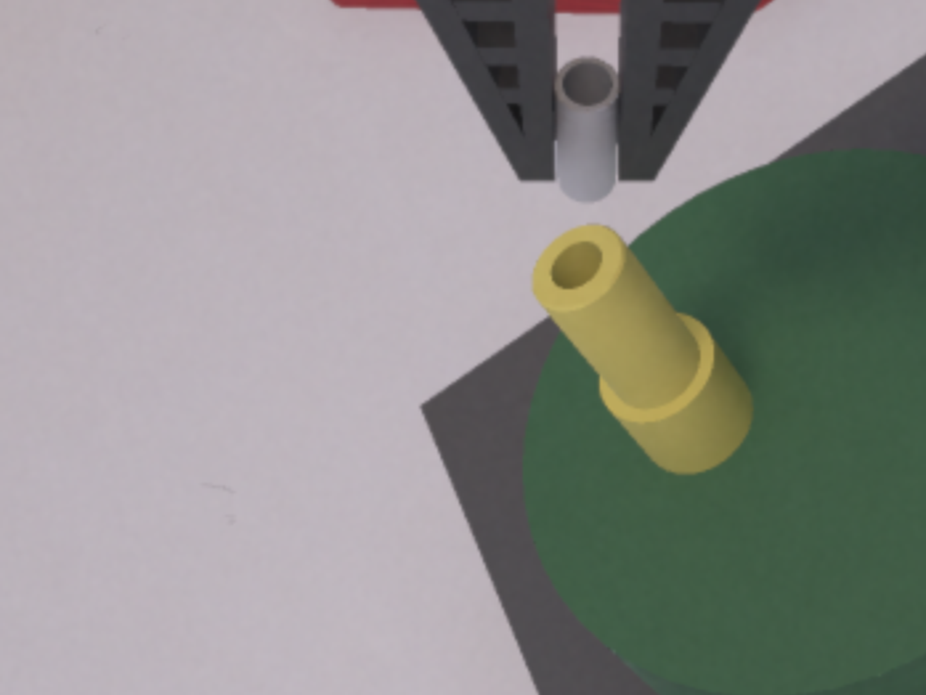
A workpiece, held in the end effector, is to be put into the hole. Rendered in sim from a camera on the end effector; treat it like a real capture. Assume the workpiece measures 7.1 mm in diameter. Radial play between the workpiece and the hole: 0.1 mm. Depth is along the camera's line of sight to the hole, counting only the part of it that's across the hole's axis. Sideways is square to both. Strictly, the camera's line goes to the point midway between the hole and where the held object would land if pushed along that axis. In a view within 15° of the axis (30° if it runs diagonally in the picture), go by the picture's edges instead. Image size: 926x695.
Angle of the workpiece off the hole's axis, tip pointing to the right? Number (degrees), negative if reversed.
-14
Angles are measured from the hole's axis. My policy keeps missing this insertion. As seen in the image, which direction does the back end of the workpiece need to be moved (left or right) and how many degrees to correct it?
Left, 14 degrees
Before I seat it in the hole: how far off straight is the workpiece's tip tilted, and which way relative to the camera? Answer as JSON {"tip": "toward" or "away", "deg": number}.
{"tip": "away", "deg": 26}
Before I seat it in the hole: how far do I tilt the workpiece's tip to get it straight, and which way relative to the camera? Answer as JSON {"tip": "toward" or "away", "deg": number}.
{"tip": "toward", "deg": 26}
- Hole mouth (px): (576, 265)
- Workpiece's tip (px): (586, 176)
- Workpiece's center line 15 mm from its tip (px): (587, 117)
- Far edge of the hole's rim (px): (564, 249)
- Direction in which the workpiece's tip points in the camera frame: [-0.02, 0.50, 0.87]
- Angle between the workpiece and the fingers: 0 deg
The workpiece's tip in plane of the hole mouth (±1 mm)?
No
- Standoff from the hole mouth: 13 mm
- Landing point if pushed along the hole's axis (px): (631, 237)
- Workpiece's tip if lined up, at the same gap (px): (529, 205)
